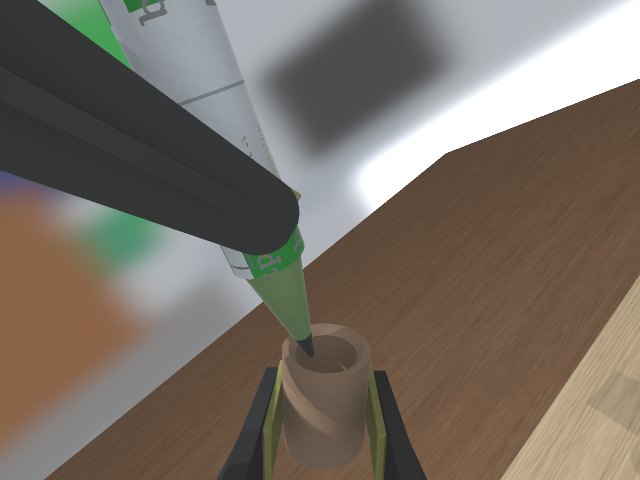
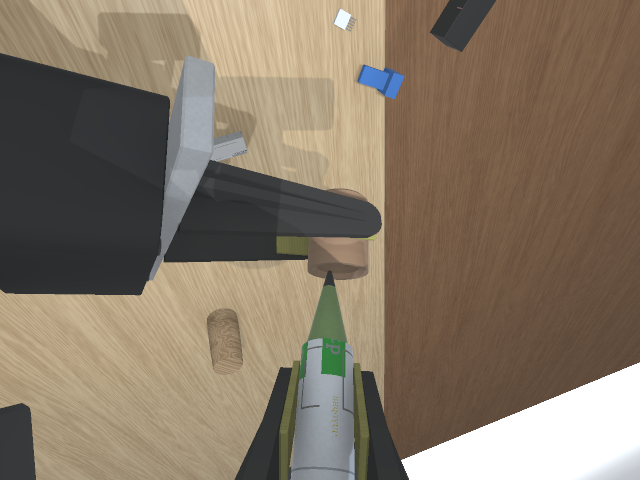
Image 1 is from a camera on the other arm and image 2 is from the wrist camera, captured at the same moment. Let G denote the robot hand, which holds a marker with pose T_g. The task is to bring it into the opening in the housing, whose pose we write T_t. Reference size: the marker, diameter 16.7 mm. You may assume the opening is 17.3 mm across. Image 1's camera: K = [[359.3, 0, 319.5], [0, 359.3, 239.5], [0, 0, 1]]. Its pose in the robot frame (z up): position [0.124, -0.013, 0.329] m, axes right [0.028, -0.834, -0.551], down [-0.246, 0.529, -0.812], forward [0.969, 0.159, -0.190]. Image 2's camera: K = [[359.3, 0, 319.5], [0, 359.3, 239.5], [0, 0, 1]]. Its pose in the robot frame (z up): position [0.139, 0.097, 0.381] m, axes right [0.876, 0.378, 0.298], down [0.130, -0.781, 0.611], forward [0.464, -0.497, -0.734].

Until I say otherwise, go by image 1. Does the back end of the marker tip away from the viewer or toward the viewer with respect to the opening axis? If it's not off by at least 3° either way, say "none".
toward
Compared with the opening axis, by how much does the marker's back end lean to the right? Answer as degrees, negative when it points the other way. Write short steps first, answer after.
Leading end at [311, 354]
50 mm back along its center line: [235, 178]
If it were straight, that would be at [312, 159]
The difference has a component of 72.7 px to the left
At about 4.86 px/mm, that's 72.7 / 4.86 = 15.0 mm
Its back end leans asin(15.0 / 50) = 17° that way, so its leading end points to the right
So: -17
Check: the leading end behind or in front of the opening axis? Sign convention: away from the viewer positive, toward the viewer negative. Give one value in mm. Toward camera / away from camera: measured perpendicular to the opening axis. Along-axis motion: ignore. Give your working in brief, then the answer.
Image 1: leading end at [311, 354], opening at [326, 347]
Image 2: leading end at [329, 271], opening at [337, 271]
Let g be the gap along the axis, d the offset away from image 1's camera, and s the offset to the right in image 1
s ≈ -4.0 mm
In image 1 it looks -1.9 mm out along the axis: 0.81 g + 0.59 d + 0.01 s = -1.9
In image 2 it looks -3.0 mm across the axis (right is positive): 0.87 d - 0.49 s = -3.0
Solving: g = 1.9 mm, d = -5.7 mm
So: -5.7
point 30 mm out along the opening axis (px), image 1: [328, 246]
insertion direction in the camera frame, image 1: [-0.01, 0.94, 0.33]
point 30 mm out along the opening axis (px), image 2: [335, 349]
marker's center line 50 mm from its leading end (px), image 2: [325, 410]
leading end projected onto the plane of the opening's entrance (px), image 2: [329, 266]
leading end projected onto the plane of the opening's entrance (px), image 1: [311, 360]
